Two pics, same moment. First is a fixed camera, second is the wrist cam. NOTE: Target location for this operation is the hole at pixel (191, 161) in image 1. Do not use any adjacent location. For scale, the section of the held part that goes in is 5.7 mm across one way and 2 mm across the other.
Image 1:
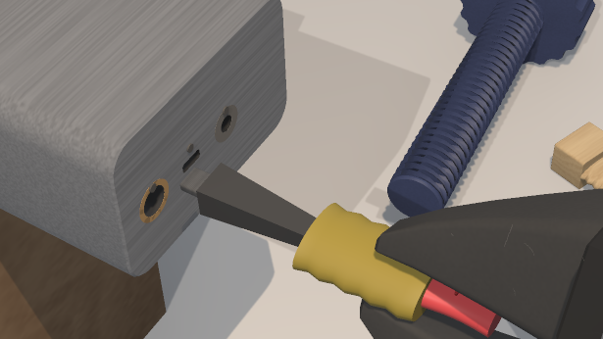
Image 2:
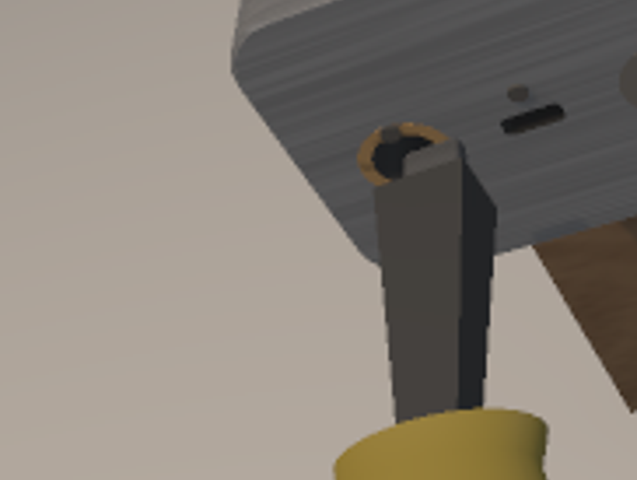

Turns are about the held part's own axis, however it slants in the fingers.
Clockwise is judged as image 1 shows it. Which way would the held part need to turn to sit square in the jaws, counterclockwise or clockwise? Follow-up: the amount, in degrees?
26° clockwise
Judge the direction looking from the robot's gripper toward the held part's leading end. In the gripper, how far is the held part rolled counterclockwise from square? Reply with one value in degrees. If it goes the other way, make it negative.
26
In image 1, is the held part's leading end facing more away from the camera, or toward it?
away
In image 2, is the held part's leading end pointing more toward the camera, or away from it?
away
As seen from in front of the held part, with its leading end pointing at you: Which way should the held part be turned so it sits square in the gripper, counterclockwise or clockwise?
counterclockwise
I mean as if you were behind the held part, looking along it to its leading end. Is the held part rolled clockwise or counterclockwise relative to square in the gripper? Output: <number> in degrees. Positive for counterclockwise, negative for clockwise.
26
